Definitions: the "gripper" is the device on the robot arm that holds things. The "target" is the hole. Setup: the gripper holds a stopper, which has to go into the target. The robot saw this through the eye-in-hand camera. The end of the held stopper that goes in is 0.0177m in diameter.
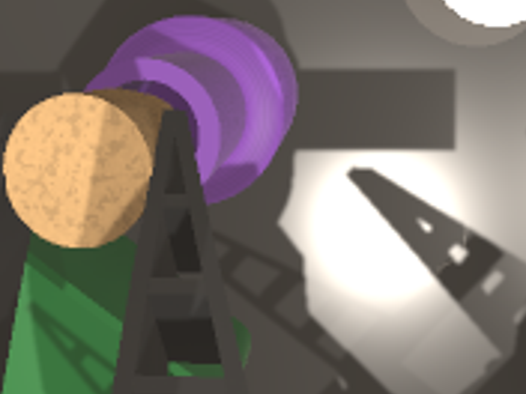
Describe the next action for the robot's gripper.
It's lined up and straight, so slide it straight in.
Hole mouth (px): (144, 135)
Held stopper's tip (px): (142, 135)
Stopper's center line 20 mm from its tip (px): (113, 151)
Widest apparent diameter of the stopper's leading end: 83 px
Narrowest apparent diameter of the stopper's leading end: 80 px
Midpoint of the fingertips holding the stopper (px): (101, 138)
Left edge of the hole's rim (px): (90, 135)
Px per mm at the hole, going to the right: 6.0
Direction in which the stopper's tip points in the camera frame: [0.00, -0.14, 0.99]
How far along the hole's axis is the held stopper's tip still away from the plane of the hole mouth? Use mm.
Hard to tell from nearly end-on: about 0 to 5 mm. A side view would settle it.
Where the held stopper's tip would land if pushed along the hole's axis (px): (144, 134)
